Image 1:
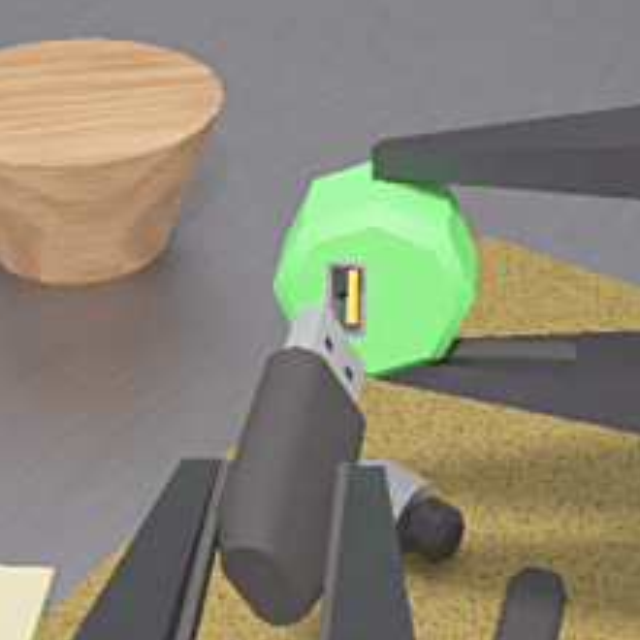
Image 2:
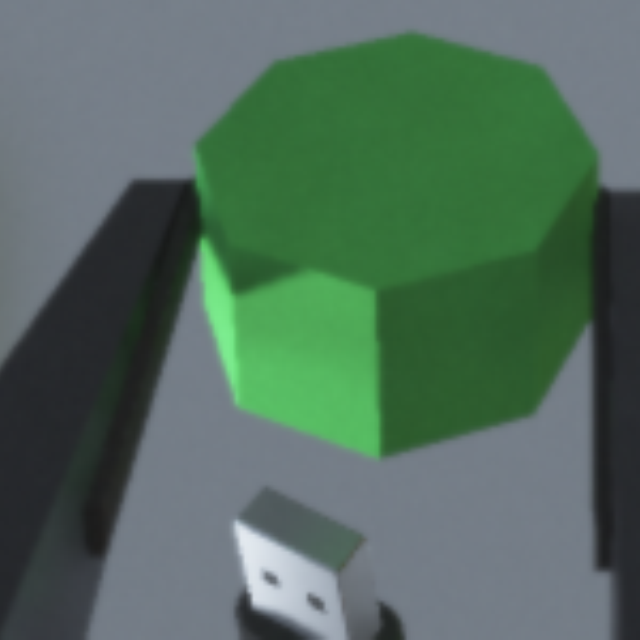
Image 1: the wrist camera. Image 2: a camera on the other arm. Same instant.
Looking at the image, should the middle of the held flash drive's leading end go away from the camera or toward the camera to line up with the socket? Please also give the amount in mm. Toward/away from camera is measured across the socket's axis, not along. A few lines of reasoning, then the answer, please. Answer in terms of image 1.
Image 1: tip at (331, 337), socket at (346, 299)
Image 2: tip at (299, 527), socket at (405, 295)
Let g be the gap along the axis, d the offset away from image 1's camera, and s the offset to the right in image 1
s ≈ -1.1 mm
In image 1 it looks 5.4 mm out along the axis: 0.53 g + 0.85 d = 5.4
In image 2 it looks 19.3 mm out along the axis: 0.75 g - 0.03 d + 0.66 s = 19.3
Solving: g = 26.3 mm, d = -10.0 mm
Final answer: Away, 10.0 mm
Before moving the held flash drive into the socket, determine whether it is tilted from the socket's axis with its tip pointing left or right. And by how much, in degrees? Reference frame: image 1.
Right, 3 deg
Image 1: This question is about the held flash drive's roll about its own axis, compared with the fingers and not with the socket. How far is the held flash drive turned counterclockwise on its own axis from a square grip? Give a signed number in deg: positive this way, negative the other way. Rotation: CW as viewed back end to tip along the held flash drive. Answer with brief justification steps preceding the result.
Across its tip, its midline runs from (318, 342) to (345, 332)
Square in the fingers, that would run from (316, 335) to (347, 339)
So it's rolled about 31° counterclockwise
Final answer: +31
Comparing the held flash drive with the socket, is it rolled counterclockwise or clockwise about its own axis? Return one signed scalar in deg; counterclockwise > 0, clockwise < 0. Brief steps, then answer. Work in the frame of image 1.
Across its tip, its midline runs from (318, 342) to (345, 332)
Matched to the socket, that would run from (316, 335) to (347, 338)
So it's rolled about 30° counterclockwise
Final answer: +30
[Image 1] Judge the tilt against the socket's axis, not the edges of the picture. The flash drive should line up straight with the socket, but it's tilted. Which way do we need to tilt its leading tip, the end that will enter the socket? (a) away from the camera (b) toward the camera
a
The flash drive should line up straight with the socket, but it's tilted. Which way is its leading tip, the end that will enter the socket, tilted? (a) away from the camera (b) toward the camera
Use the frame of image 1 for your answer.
b
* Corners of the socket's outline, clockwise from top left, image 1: (331, 265), (361, 267), (360, 333), (331, 331)
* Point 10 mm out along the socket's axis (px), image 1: (340, 334)
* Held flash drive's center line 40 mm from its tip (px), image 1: (270, 562)
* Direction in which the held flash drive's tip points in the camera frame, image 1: [0.13, -0.45, 0.88]
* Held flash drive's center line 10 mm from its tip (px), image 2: (314, 603)
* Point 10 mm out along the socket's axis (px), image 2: (407, 386)
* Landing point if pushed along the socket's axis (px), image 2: (287, 295)
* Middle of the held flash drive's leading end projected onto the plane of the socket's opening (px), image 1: (349, 244)
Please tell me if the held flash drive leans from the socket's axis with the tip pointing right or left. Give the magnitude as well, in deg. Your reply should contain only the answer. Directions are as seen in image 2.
Left, 6 deg
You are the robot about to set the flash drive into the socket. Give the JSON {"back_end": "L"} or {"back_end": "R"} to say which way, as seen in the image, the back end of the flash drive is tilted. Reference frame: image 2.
{"back_end": "R"}
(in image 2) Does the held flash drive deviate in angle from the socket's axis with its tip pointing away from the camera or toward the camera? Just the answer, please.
Toward
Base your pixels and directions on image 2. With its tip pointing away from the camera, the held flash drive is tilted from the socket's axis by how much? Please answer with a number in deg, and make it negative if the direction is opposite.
-3
